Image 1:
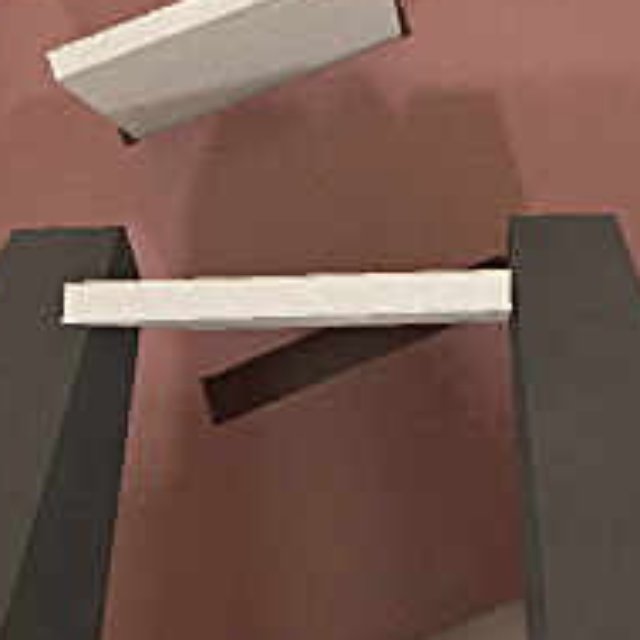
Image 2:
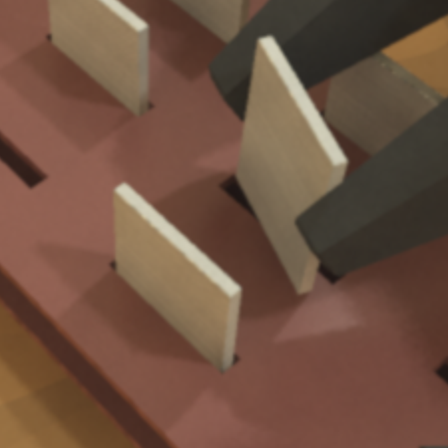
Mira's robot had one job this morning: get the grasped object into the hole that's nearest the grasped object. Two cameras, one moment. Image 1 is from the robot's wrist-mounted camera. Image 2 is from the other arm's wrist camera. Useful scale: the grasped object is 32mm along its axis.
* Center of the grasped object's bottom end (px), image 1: (353, 311)
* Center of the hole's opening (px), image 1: (361, 338)
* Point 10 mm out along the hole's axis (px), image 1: (348, 333)
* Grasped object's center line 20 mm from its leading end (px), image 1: (317, 303)
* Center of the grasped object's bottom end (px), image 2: (272, 232)
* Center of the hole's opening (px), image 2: (281, 227)
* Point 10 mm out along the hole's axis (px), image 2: (288, 189)
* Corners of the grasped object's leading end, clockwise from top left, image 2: (235, 177), (247, 174), (311, 291), (298, 295)
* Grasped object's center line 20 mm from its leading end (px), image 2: (289, 152)
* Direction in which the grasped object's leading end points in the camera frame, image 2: [-0.02, 0.58, 0.82]
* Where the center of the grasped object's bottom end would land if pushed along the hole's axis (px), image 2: (271, 233)
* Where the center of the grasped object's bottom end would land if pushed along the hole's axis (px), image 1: (353, 311)
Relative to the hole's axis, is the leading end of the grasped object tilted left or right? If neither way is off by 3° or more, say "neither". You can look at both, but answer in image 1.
neither
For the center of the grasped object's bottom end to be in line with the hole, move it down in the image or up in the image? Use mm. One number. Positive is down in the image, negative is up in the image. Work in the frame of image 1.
2
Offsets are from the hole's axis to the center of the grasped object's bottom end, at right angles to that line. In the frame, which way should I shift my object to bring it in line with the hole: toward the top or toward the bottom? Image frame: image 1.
bottom
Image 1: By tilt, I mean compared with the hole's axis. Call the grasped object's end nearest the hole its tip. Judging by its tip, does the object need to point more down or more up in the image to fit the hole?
down
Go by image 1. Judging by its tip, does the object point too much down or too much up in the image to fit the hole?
up
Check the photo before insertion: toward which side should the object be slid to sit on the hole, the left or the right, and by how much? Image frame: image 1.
The right, 1 mm
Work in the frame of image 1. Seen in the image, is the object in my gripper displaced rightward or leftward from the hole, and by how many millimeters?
Leftward, 1 mm
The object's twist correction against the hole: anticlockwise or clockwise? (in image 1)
The twist correction is anticlockwise.
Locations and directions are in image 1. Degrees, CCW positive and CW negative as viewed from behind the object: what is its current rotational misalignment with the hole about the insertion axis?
-20°
